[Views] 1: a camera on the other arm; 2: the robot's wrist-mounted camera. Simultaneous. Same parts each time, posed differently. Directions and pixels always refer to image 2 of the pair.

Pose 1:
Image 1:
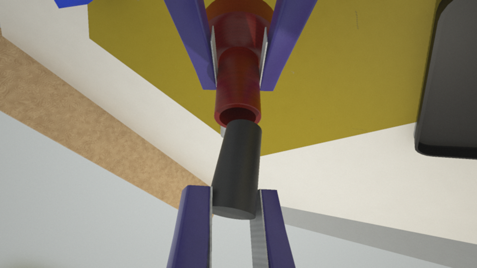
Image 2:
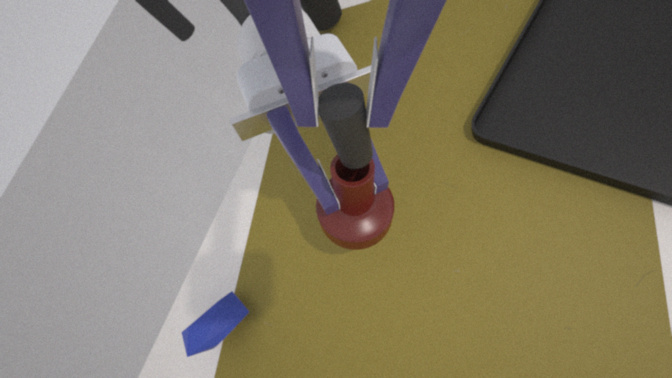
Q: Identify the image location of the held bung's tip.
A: [356, 154]

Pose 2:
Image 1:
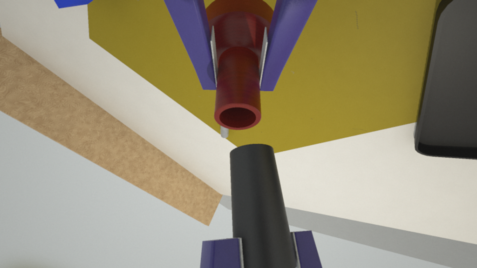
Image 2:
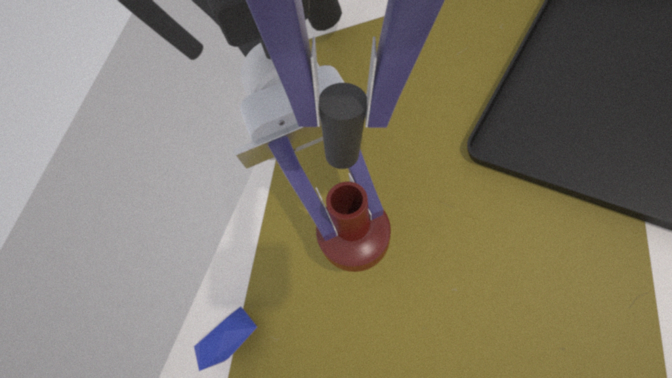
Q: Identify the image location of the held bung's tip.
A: [342, 154]
